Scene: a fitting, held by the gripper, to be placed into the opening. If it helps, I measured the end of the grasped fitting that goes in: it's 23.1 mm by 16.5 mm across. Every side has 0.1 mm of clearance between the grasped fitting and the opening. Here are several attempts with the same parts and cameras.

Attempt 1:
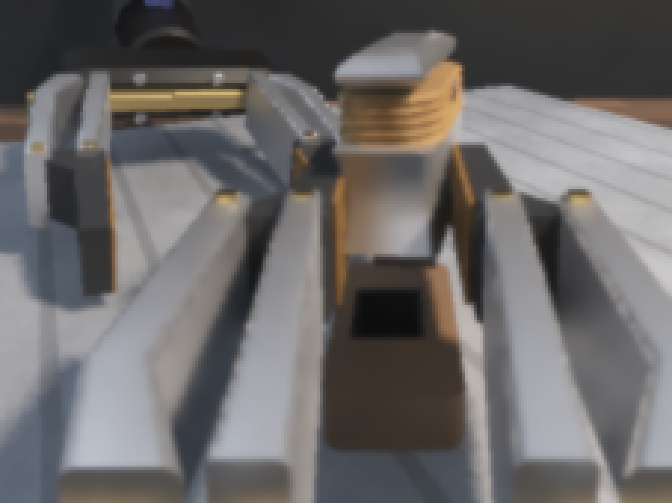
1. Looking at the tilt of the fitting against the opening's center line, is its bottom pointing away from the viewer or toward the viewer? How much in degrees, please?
0°
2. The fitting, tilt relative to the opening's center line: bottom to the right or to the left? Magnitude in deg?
3° right
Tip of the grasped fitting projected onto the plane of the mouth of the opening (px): [413, 292]

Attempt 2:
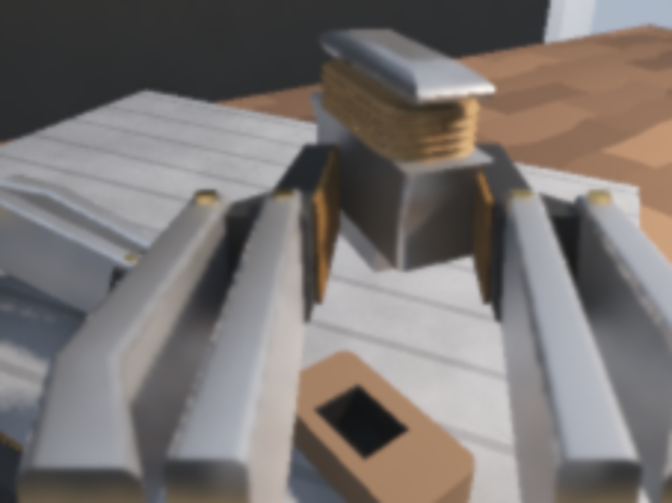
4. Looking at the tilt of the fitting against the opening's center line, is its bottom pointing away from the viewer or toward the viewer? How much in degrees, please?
0°
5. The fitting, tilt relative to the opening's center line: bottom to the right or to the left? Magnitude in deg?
0°
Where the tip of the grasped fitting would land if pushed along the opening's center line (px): [368, 420]

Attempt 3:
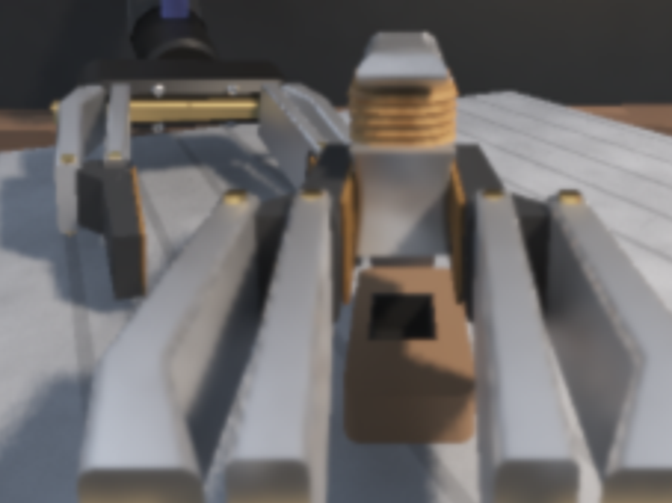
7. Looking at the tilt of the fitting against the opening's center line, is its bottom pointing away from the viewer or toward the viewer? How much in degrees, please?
0°
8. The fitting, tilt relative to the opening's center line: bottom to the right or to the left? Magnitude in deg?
0°
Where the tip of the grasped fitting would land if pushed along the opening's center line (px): [402, 315]
